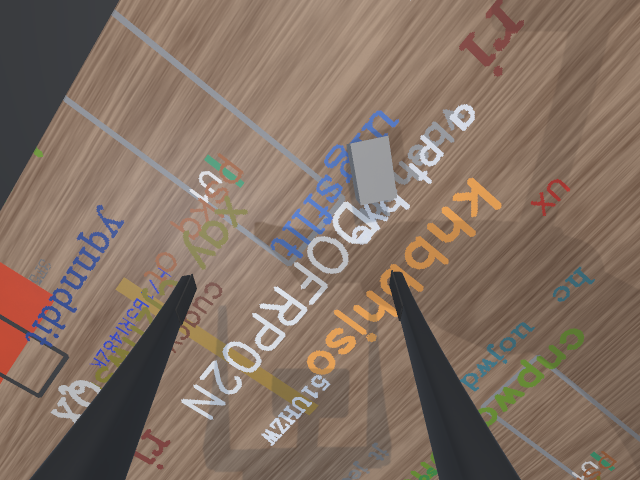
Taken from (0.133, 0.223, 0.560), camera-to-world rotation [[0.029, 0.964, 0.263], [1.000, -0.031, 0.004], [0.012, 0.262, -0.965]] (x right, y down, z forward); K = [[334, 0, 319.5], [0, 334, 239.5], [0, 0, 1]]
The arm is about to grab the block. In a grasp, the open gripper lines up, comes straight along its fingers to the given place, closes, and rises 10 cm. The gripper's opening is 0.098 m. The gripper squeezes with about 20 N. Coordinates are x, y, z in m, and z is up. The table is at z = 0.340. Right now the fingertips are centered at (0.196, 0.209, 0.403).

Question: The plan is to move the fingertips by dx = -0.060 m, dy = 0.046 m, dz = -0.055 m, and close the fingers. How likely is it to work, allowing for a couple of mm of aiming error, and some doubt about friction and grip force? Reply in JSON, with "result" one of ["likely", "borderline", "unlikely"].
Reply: {"result": "likely"}

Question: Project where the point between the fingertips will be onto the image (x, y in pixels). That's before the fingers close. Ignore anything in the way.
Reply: (369, 152)

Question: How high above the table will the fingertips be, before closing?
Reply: 0.008 m
